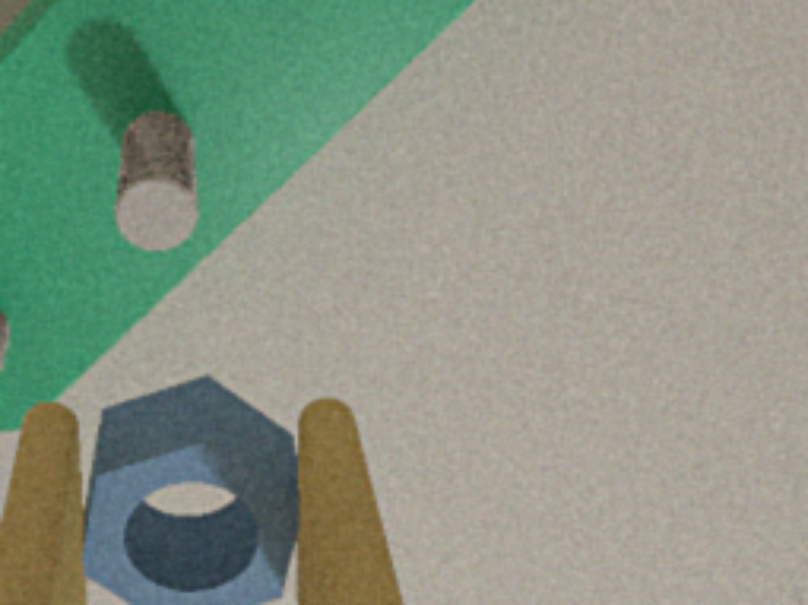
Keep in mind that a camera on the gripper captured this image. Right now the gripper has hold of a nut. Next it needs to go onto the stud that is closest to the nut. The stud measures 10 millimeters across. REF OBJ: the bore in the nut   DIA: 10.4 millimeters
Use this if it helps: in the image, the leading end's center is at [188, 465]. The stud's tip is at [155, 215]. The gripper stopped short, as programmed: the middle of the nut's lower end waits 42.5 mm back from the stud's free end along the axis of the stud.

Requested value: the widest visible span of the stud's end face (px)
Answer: 81 px
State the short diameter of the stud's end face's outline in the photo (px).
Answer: 72 px
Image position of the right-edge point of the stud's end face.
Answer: [196, 216]
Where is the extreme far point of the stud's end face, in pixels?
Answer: [155, 251]
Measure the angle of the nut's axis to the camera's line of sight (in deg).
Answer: 39°
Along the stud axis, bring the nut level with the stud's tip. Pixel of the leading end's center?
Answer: [185, 224]
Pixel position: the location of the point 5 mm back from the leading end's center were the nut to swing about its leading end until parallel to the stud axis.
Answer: [188, 507]
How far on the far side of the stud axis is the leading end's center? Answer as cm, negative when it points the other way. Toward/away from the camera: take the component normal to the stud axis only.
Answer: 0.1
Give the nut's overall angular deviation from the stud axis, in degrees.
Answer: 1°
